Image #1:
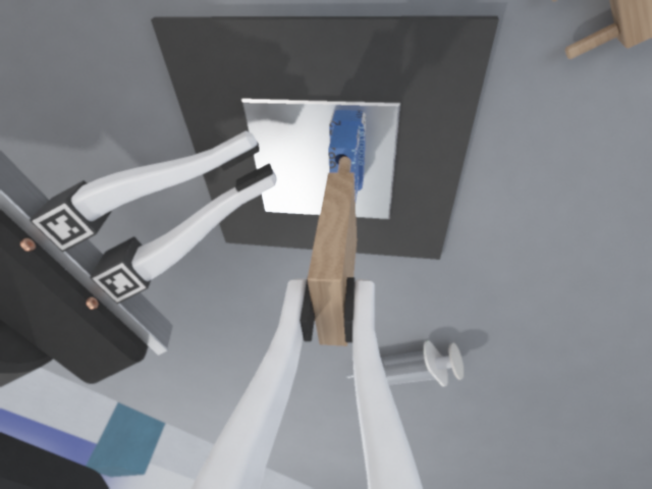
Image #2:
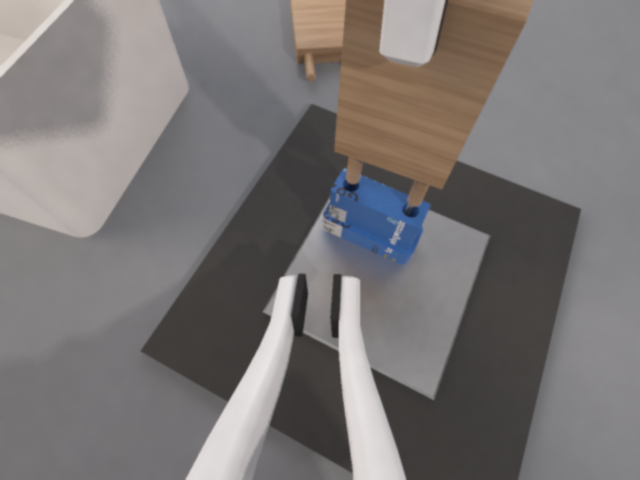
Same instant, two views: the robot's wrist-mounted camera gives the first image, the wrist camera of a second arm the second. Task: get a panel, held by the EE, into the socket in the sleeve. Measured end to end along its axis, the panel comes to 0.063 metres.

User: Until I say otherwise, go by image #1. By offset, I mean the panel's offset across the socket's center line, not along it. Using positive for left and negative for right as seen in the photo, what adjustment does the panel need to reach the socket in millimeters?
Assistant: +1.9 mm

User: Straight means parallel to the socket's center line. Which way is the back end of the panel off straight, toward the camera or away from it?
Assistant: Toward the camera, by 2°.

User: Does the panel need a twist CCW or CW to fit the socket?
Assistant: It needs a 2° twist CW.

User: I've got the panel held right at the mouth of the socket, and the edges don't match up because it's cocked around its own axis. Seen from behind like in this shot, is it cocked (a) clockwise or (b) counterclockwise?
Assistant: b

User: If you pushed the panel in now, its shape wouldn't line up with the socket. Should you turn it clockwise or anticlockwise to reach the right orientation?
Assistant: Turn it clockwise.

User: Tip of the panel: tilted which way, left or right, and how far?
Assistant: 2° to the left

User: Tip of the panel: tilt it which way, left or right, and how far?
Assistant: 2° to the right
